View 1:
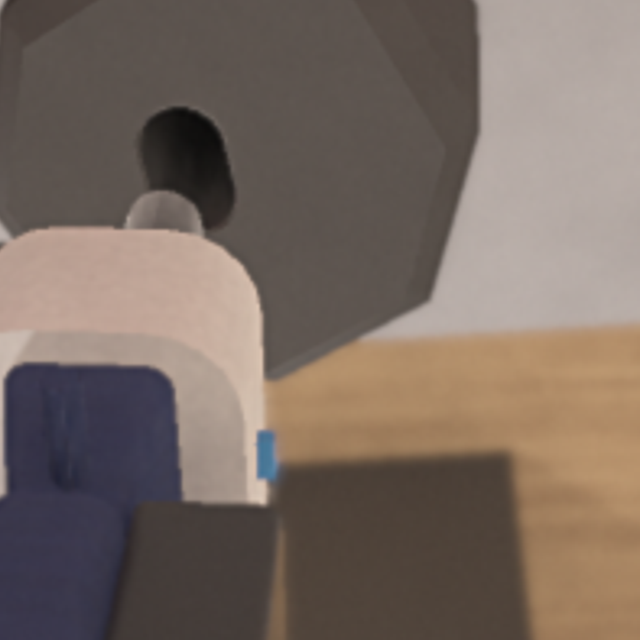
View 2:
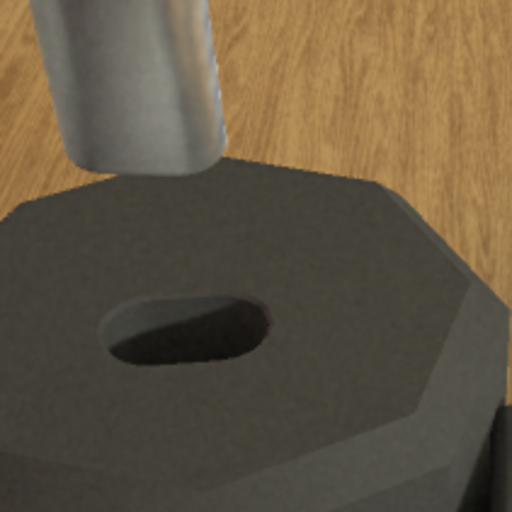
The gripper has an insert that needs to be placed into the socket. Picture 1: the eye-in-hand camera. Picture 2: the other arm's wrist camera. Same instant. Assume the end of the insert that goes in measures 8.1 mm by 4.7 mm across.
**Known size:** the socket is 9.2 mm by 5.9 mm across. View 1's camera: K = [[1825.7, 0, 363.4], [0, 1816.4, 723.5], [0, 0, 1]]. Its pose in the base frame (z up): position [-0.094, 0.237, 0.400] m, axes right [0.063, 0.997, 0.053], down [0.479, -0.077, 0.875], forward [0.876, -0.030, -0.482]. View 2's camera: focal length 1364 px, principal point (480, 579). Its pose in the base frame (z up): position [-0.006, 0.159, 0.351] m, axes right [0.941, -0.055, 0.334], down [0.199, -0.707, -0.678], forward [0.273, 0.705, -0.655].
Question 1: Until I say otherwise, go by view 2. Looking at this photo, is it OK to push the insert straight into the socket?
Not yet. Roll the insert 10° anticlockwise, as seen from its back end. Then push it straight in.
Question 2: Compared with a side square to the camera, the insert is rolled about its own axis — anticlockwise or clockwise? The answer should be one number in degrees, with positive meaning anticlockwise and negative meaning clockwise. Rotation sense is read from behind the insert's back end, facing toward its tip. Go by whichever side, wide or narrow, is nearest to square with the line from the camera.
-16
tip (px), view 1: (167, 246)
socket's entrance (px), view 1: (187, 172)
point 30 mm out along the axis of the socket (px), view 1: (129, 413)
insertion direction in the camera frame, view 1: [0.04, -0.68, 0.73]
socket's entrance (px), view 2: (185, 326)
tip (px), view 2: (146, 150)
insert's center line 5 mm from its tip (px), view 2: (128, 55)
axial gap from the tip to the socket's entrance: 11.1 mm
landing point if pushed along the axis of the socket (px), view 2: (179, 327)
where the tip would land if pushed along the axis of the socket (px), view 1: (186, 167)
